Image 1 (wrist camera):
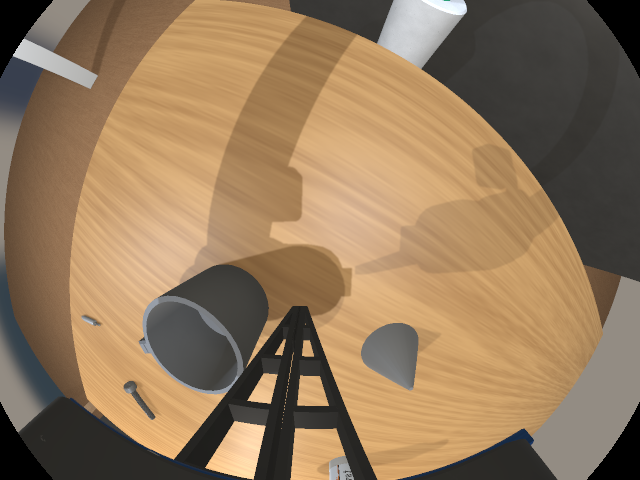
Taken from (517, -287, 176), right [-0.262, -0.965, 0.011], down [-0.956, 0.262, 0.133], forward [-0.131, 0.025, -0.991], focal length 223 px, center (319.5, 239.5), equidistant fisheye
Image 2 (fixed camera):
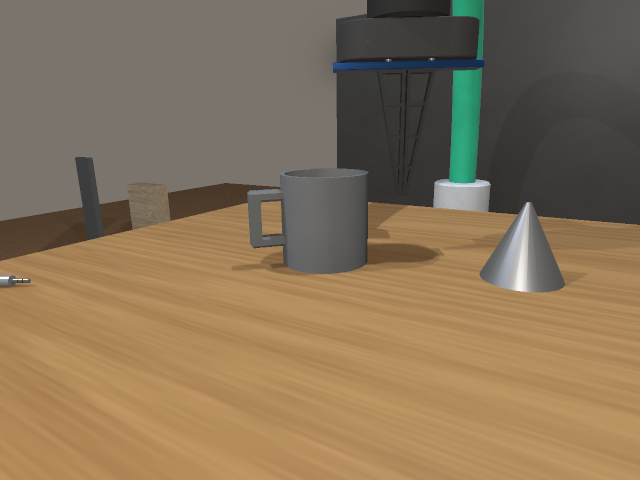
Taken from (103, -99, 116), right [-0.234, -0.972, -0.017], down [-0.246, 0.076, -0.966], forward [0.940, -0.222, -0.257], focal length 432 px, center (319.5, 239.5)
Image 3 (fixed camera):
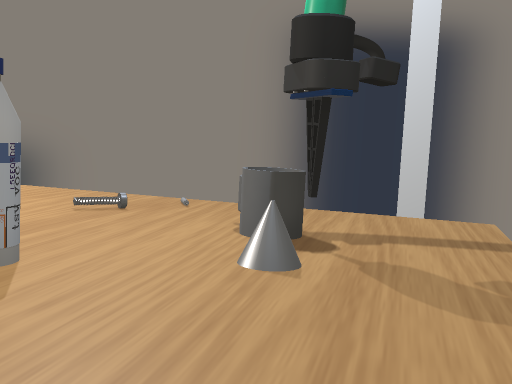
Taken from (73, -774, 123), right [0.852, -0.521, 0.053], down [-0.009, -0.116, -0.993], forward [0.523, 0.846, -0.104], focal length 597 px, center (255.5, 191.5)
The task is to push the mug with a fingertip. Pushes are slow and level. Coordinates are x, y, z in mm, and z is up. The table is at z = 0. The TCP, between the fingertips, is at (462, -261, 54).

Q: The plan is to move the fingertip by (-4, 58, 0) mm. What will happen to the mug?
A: It slides along with almost no turn.

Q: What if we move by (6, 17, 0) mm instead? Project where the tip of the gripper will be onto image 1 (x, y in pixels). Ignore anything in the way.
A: (271, 308)

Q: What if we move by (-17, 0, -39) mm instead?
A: (309, 308)
